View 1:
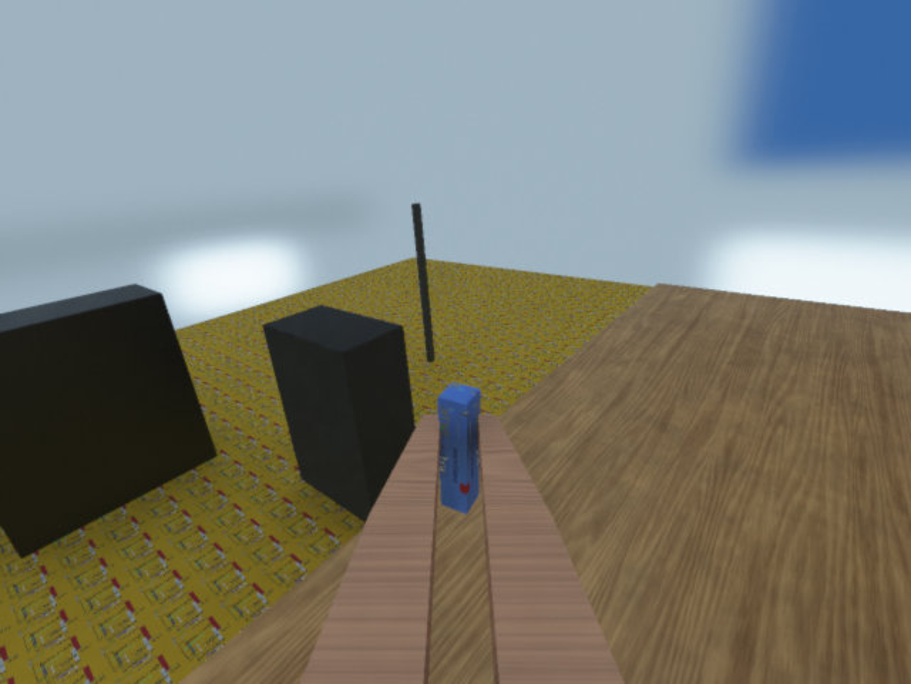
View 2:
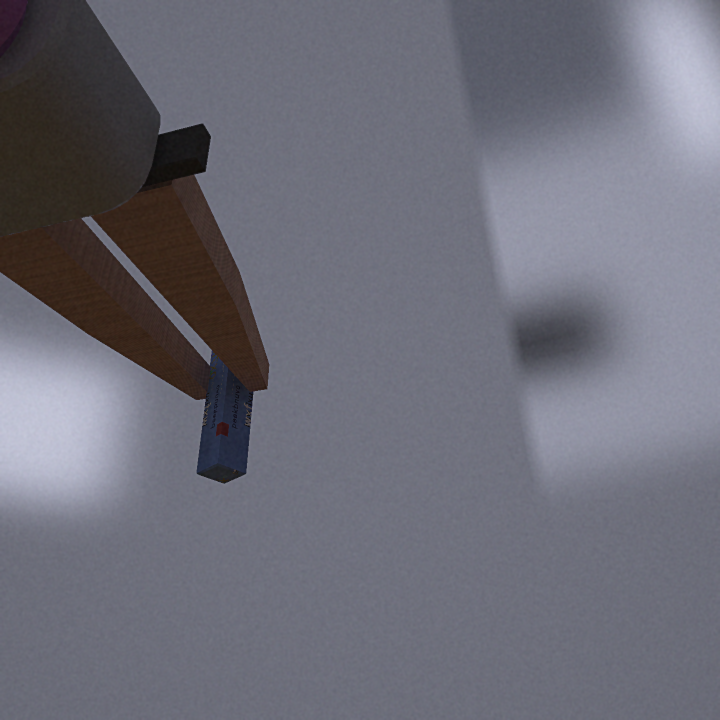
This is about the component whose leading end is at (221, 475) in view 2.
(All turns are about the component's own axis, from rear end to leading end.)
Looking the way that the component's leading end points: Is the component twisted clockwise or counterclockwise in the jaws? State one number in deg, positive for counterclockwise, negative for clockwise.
-27
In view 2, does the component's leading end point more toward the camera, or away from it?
toward
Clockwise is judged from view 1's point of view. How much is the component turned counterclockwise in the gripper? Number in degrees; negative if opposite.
-27
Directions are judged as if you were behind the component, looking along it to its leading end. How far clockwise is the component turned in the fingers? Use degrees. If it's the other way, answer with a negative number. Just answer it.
27
